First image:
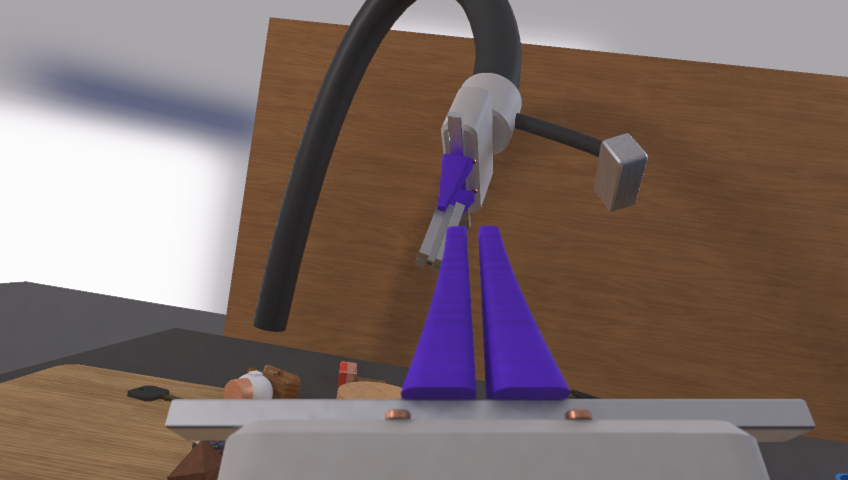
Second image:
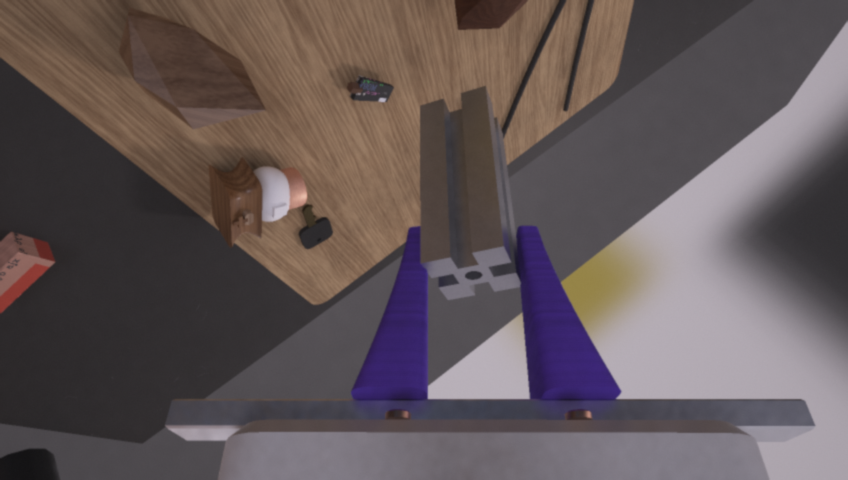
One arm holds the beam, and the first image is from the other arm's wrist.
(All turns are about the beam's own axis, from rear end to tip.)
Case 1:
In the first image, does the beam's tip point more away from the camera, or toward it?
toward

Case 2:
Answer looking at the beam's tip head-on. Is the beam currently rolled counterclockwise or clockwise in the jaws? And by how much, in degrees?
19.8 degrees clockwise
